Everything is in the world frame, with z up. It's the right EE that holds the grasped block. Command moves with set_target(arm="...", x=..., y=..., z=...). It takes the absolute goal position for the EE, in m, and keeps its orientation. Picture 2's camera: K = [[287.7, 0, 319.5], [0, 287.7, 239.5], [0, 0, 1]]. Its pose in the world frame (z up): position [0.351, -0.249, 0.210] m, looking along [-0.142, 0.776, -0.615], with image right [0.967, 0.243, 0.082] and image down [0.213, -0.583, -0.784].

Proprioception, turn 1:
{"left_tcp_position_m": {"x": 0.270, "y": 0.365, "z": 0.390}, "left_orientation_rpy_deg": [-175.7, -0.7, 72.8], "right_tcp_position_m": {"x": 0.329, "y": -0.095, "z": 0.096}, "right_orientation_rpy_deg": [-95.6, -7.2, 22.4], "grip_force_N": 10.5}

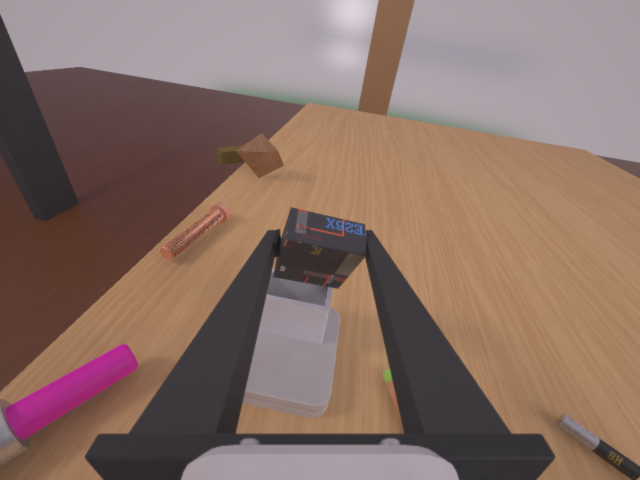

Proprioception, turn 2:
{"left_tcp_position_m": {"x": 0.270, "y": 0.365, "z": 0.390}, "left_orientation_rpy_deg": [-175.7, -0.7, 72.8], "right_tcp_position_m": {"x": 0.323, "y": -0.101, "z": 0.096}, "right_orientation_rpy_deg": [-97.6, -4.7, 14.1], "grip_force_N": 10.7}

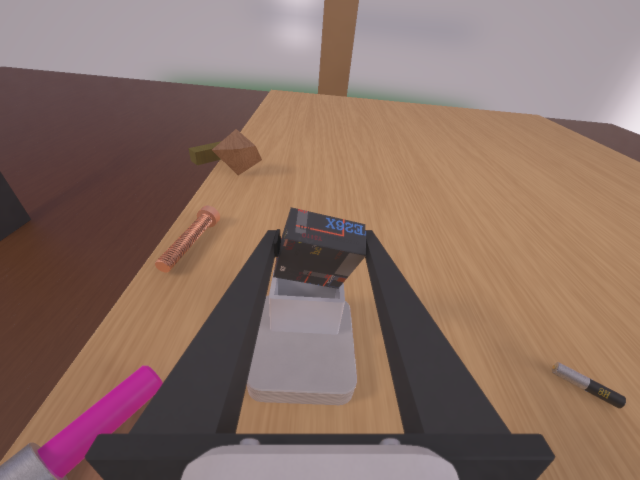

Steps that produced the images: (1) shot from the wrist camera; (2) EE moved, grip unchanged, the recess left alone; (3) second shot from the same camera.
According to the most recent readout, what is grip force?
10.7 N

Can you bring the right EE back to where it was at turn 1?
set_target(arm="right", x=0.329, y=-0.095, z=0.096)

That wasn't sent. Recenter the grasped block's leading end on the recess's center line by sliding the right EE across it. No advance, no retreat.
set_target(arm="right", x=0.324, y=-0.100, z=0.096)
